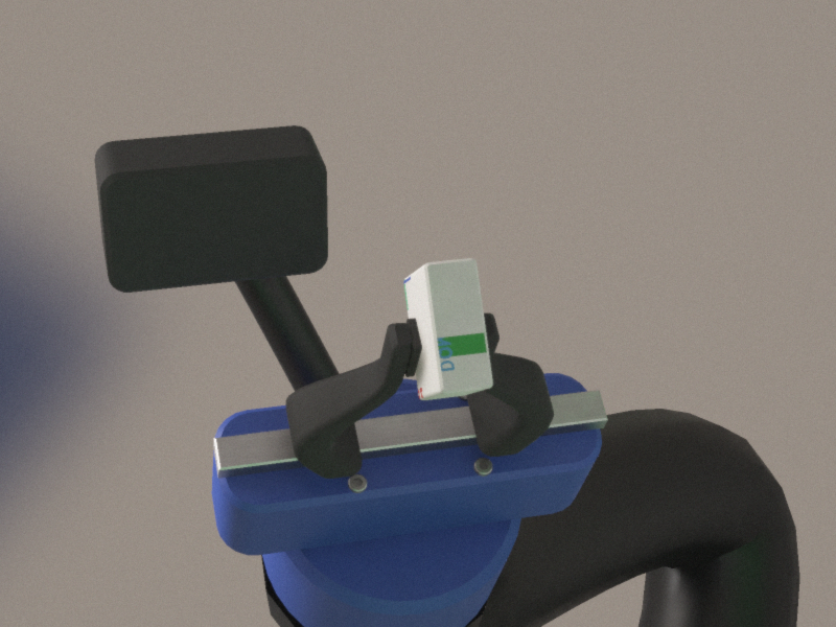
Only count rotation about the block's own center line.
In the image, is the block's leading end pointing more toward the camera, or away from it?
toward
